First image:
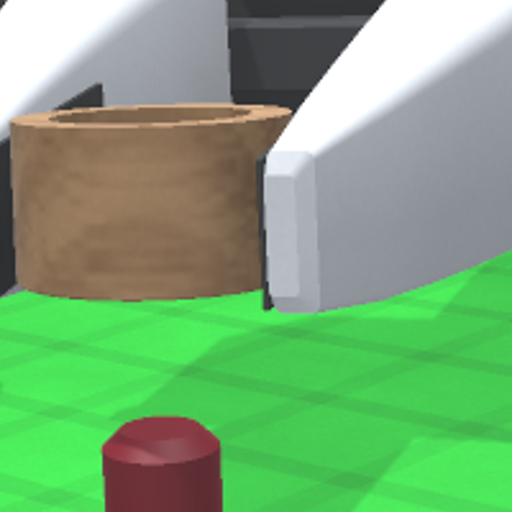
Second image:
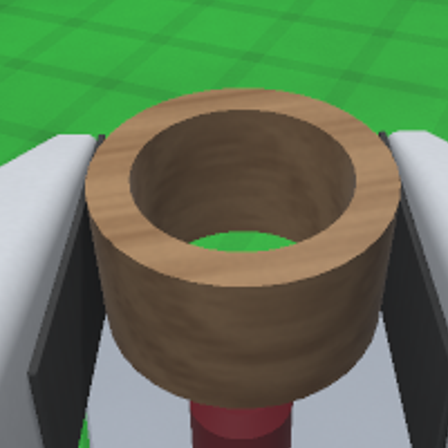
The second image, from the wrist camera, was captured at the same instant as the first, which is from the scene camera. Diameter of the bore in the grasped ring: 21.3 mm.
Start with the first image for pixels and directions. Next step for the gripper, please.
Swing the grasped ring's tail end 4° toward the viewer, pivoting on its leading end. Then guide it straight on.
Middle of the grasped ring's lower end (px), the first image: [154, 278]
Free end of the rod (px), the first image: [160, 427]
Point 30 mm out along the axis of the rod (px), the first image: [146, 151]
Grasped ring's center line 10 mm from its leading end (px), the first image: [152, 184]
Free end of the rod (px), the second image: [240, 386]
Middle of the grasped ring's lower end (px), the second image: [242, 297]
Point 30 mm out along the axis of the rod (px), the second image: [239, 186]
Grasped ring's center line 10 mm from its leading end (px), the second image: [242, 229]
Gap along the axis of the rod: 1.62 cm
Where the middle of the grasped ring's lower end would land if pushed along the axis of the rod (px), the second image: [243, 395]
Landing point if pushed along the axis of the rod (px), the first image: [161, 423]
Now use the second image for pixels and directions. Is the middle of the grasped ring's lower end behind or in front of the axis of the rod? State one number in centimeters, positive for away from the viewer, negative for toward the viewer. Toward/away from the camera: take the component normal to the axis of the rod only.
-0.14
